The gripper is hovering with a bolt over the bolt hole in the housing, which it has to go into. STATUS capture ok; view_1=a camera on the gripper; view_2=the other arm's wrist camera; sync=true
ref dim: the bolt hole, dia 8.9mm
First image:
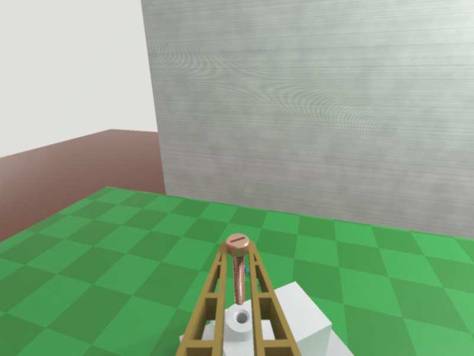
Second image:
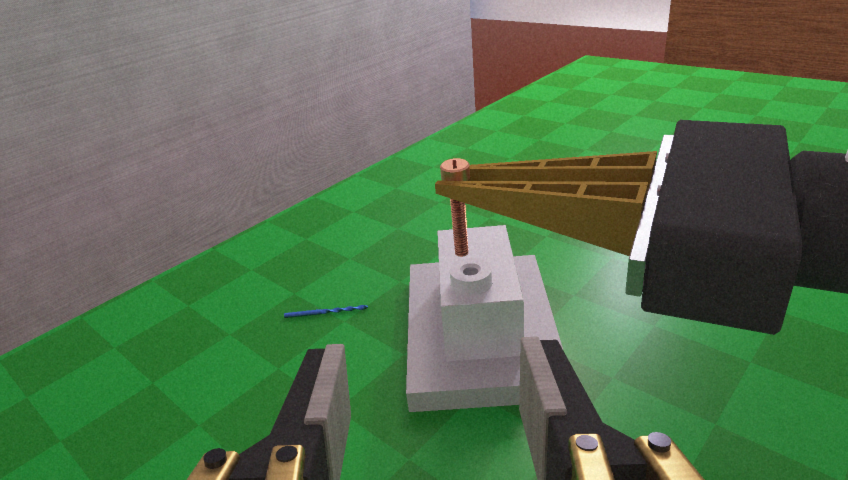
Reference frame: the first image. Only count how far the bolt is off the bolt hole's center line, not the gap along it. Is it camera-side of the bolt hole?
No.
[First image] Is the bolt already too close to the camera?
No
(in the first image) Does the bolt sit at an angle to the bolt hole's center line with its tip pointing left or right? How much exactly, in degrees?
1° right
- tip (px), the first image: [239, 301]
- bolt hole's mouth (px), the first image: [241, 316]
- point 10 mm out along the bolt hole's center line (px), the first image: [241, 306]
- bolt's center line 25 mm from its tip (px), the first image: [238, 275]
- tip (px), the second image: [461, 253]
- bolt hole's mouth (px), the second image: [470, 269]
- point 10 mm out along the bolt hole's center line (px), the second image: [469, 254]
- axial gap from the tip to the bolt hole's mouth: 11.0 mm
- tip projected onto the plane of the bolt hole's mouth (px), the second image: [462, 269]
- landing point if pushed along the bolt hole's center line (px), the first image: [239, 311]
